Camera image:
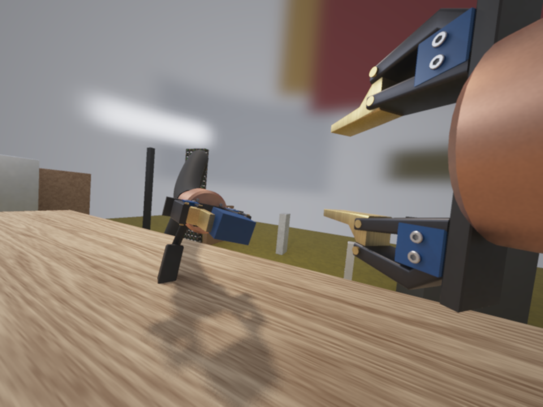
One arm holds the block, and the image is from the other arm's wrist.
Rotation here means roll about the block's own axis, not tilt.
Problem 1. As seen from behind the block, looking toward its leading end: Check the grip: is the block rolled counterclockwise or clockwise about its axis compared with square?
counterclockwise
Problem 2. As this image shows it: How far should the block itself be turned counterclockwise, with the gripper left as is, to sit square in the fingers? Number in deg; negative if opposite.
5
